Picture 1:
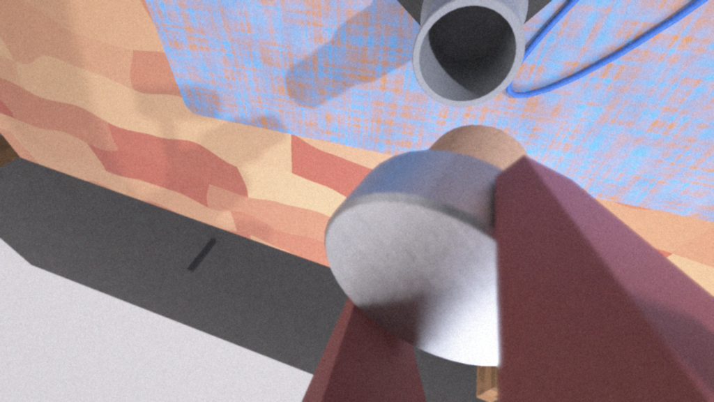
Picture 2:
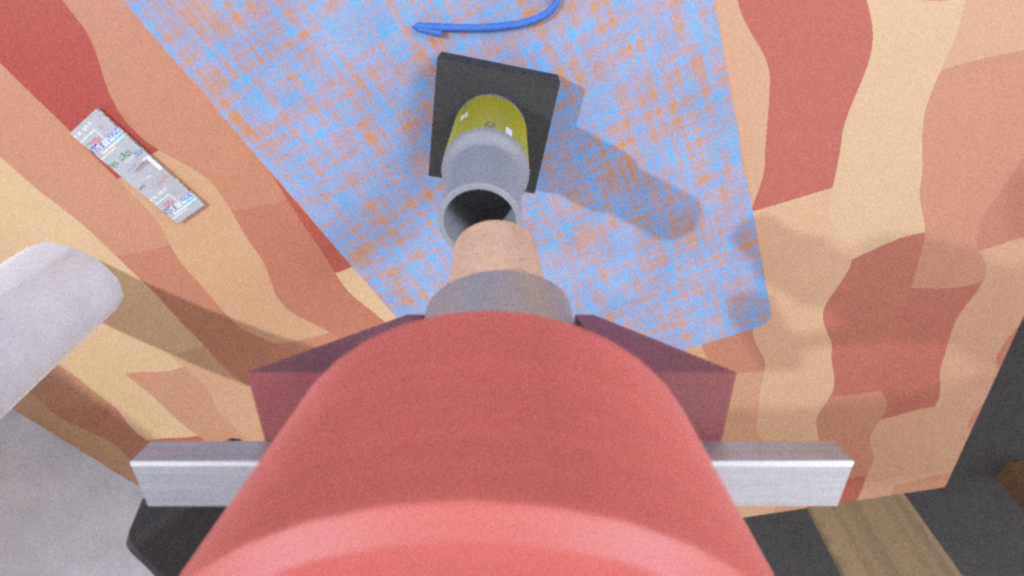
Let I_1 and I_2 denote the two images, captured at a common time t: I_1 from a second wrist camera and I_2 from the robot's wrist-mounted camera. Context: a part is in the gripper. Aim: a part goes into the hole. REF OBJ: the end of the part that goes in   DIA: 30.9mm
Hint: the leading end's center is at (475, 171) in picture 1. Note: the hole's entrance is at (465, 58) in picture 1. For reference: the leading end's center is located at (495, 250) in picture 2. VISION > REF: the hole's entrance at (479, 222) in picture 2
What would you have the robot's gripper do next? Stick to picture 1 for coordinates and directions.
Tilt the part's rear end 12° to the right and 5° further from the camera, pivoting on its leading end. Shift the part 6.1 mm to the left and 15.0 mm nearer to the camera. Then push it straight in.
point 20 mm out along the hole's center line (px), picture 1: (461, 82)
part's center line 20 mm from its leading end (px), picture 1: (454, 215)
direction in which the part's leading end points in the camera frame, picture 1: [0.49, -0.58, 0.65]
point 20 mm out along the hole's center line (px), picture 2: (477, 247)
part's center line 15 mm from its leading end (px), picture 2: (497, 284)
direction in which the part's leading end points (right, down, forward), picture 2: [-0.06, -0.76, 0.64]
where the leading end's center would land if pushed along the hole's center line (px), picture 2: (498, 193)
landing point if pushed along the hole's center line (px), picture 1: (479, 99)
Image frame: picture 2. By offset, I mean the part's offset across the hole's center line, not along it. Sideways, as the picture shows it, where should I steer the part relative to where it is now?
Further left
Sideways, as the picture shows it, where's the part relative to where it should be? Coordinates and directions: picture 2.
Too far right
